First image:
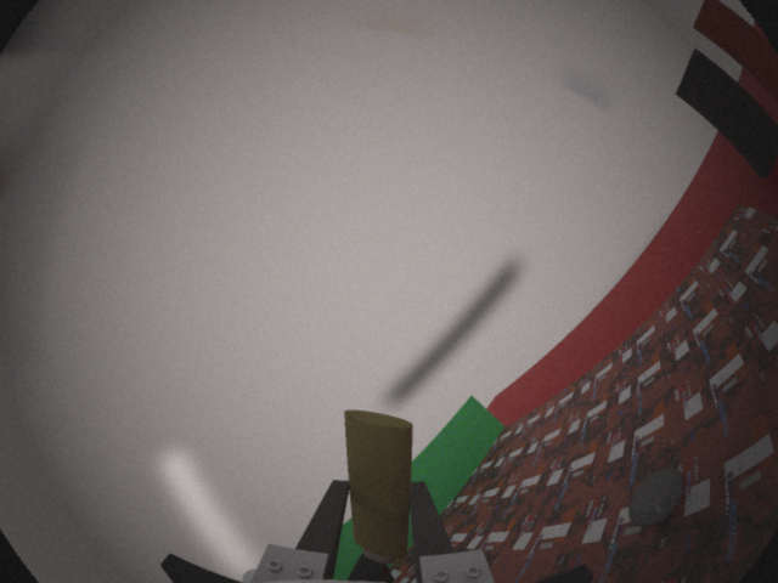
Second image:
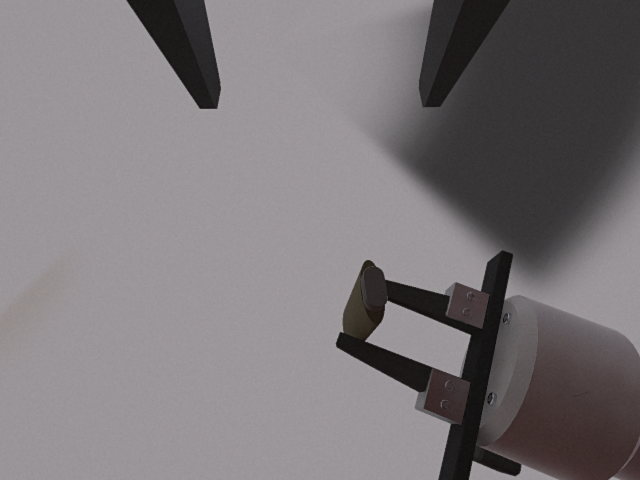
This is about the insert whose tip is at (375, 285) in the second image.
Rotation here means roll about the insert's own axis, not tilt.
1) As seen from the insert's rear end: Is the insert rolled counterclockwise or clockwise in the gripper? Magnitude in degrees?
26° clockwise

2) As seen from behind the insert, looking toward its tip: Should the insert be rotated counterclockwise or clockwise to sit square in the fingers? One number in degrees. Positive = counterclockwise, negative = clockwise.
26
